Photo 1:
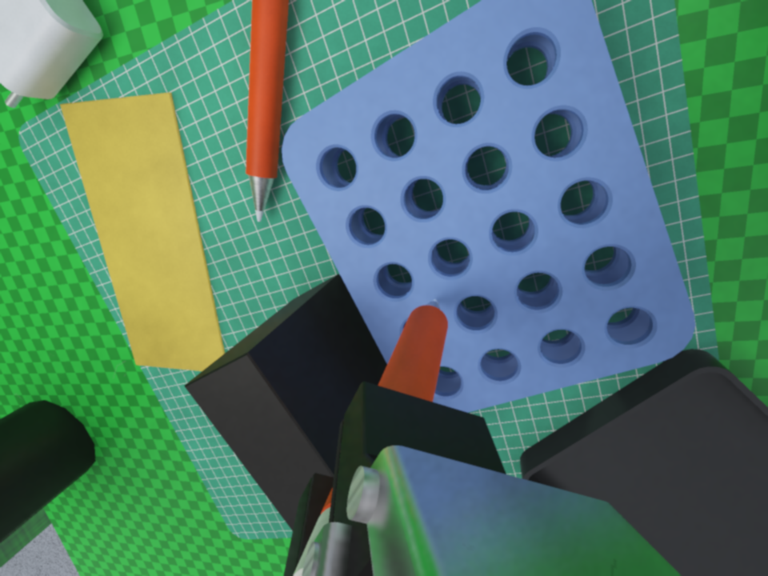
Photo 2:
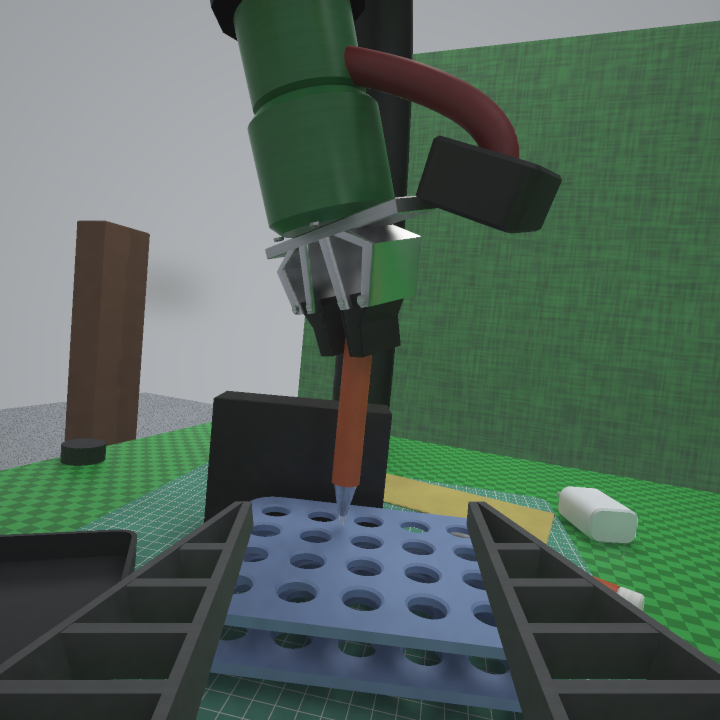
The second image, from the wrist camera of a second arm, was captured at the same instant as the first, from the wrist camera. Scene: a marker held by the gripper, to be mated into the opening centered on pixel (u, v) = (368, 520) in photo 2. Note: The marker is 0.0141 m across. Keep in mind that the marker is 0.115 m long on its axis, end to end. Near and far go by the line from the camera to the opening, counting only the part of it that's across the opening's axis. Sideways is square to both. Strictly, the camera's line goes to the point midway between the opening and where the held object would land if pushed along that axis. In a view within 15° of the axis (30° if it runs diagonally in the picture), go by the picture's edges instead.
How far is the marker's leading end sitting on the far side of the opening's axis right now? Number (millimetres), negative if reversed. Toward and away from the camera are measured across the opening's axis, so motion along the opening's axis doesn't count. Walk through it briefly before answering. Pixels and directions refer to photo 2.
Photo 2: leading end at (341, 525), opening at (368, 520)
Photo 1: leading end at (435, 300), opening at (393, 282)
Let g be the gap along the axis, d the offset away from photo 2's camera, and s the offset to the right in photo 2
s ≈ -13.6 mm
In photo 2 it looks -3.8 mm out along the axis: 0.93 g + 0.37 d + 0.01 s = -3.8
In photo 1 it looks -3.1 mm out along the axis: 0.38 g + 0.8 d - 0.47 s = -3.1
Solving: g = 1.0 mm, d = -12.3 mm
Final answer: -12.3
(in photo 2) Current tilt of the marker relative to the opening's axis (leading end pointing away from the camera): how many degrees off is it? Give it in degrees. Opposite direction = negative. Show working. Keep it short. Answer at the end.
If it were straight, the marker would be seen about 67° from end-on
It's seen about 67° from end-on
Its back end leans 67 - 67 = 0°
Final answer: 0
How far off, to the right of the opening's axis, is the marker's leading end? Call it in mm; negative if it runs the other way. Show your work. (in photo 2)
Leading end at (341, 525), opening at (368, 520)
Gap along the axis ≈ 1.0 mm
Pushed straight in, it lands at (341, 527)
Its miss has a component of 26.1 px to the left
Scale that way ≈ 1.92 px/mm
Offset = 26.1 / 1.92 = 13.6 mm
Final answer: -13.6
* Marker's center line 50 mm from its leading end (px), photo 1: (414, 363)
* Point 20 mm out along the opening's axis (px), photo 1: (381, 299)
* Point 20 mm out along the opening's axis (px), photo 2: (371, 483)
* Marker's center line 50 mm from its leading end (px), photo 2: (350, 428)
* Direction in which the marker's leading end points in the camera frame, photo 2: [-0.10, 0.99, 0.06]
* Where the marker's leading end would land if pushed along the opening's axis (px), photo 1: (435, 300)
